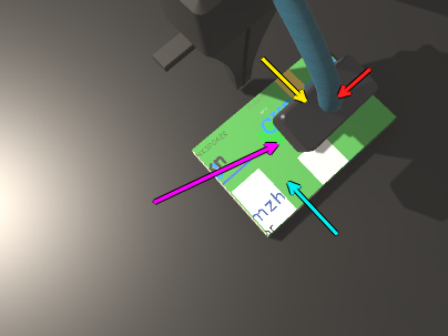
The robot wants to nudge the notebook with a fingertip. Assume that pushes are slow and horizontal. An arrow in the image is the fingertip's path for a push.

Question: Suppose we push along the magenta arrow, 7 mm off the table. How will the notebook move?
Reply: It slides along with almost no turn.
